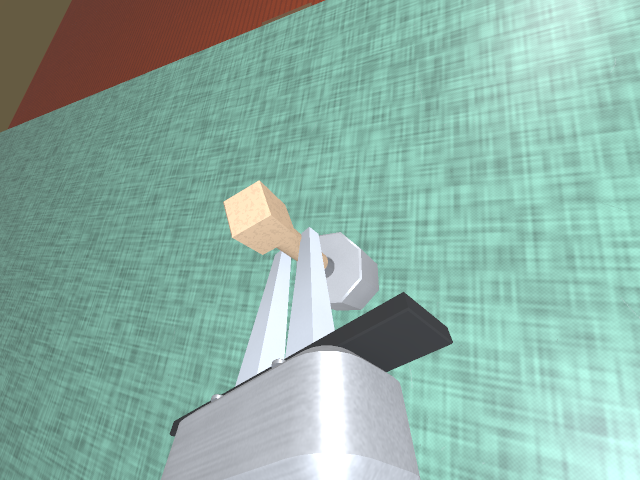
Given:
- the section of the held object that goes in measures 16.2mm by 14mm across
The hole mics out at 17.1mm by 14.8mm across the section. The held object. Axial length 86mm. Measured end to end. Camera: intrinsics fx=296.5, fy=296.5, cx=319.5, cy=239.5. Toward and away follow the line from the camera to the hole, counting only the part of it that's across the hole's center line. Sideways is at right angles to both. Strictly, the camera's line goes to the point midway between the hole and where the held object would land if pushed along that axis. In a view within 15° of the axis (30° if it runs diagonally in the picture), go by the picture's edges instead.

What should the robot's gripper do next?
Tilt the held object's back end 3° toward the bottom of the picture and 2° further from the camera, pivoting on its leading end. Shift the held object 1 mm toward the bottom of the picture and 1 mm nearer to the camera. Then guide it straight in.
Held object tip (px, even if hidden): x=318, y=262
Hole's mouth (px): x=323, y=267
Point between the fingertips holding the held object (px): x=296, y=243
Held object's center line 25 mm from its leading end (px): x=303, y=251
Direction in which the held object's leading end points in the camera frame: [0.36, 0.34, 0.87]
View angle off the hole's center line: 28°
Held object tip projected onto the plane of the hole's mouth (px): x=323, y=265
